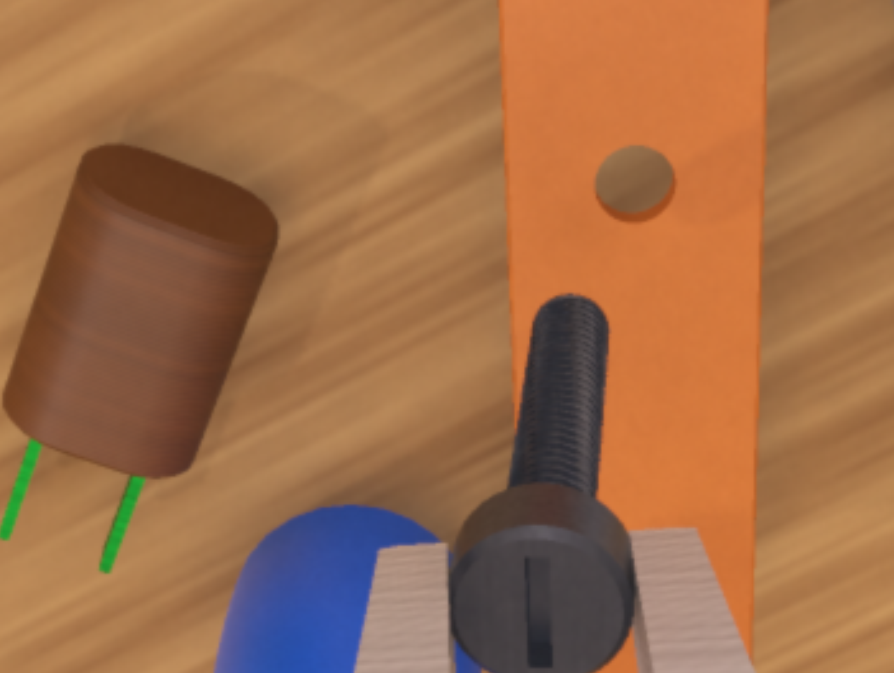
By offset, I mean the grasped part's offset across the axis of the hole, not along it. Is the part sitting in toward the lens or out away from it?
out

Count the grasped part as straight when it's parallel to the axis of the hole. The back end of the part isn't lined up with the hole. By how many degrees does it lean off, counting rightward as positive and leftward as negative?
-6°

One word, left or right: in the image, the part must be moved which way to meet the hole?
right
